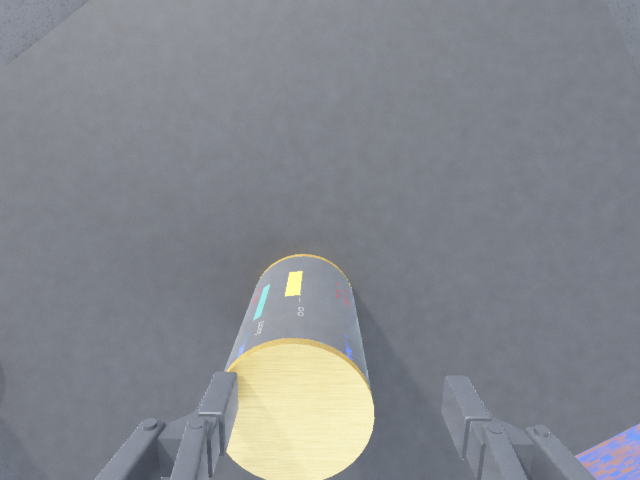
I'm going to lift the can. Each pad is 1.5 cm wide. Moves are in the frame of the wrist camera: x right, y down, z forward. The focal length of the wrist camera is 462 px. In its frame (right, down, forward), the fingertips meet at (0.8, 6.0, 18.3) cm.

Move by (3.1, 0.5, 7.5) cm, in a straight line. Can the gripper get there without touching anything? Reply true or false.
false
